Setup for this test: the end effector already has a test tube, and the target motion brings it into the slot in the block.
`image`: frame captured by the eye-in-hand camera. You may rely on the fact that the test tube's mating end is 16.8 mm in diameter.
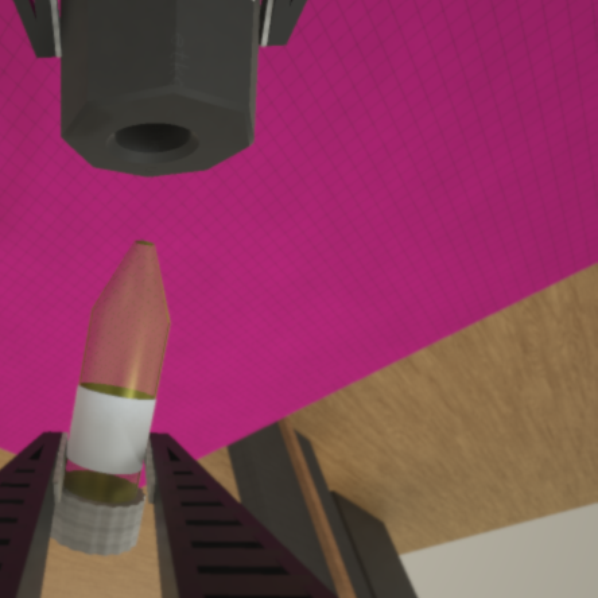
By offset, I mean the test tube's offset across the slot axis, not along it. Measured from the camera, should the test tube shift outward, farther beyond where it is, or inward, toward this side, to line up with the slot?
Outward
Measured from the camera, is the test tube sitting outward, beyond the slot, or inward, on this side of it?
Inward
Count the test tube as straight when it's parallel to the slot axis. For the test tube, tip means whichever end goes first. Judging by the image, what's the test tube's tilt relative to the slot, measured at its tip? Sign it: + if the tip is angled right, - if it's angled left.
10°
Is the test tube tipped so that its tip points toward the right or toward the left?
Its tip points toward the right.
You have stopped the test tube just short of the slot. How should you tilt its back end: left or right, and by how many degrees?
Right, 10°
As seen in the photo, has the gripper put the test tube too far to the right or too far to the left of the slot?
It has put it too far to the left.
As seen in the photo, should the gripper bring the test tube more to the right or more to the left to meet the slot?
It should bring it more to the right.
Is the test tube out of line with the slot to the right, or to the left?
left
